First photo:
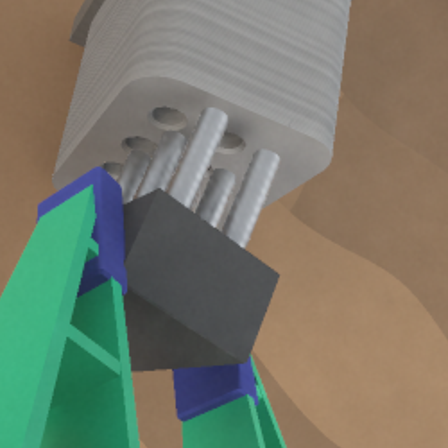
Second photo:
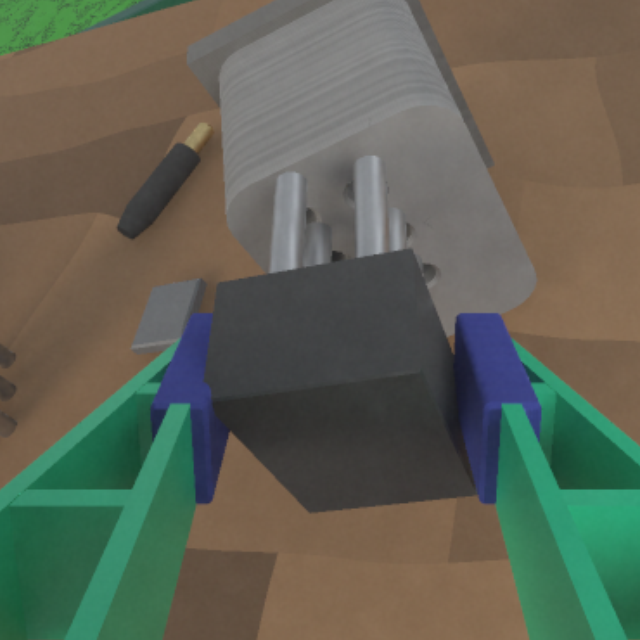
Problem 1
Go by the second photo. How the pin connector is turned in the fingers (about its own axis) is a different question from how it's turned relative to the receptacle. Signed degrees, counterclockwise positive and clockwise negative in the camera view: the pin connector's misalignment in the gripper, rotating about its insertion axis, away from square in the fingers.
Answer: 17°
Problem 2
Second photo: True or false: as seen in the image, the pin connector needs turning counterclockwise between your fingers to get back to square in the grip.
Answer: False
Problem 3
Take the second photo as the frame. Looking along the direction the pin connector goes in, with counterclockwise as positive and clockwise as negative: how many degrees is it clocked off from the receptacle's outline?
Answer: -8°
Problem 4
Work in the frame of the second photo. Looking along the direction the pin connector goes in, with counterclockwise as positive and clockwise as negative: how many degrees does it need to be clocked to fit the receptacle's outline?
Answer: 8°
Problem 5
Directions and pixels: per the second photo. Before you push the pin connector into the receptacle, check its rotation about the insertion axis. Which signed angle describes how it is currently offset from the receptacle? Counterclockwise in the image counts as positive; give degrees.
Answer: -8°
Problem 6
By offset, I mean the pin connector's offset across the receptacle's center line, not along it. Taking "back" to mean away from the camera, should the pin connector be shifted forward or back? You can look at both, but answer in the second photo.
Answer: back
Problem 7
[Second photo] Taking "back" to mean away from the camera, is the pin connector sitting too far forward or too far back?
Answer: too far forward
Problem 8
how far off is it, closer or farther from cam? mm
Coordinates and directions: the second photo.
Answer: closer, 10.6 mm
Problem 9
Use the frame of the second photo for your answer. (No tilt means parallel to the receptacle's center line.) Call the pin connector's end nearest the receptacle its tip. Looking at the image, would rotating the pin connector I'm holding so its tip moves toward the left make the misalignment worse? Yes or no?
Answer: No
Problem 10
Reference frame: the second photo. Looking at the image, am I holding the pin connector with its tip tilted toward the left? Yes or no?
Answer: No
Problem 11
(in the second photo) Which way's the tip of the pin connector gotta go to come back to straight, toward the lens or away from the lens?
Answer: Away
